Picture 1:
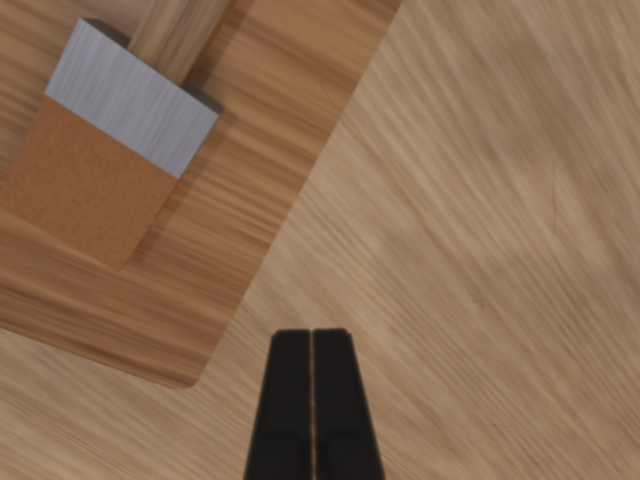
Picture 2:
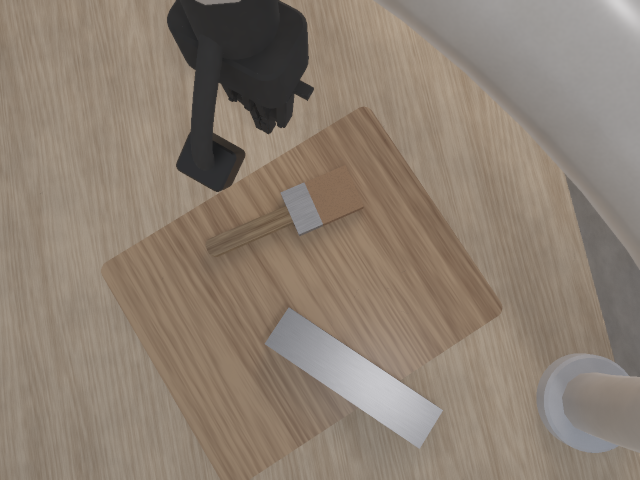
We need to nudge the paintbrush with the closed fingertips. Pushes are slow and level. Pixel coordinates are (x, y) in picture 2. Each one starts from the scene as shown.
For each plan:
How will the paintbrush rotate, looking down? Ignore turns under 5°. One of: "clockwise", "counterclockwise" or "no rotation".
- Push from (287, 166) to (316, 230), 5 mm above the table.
clockwise
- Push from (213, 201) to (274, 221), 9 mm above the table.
counterclockwise
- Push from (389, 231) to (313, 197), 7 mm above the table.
counterclockwise
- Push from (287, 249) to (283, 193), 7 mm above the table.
clockwise
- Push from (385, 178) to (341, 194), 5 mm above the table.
no rotation
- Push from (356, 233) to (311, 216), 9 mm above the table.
counterclockwise
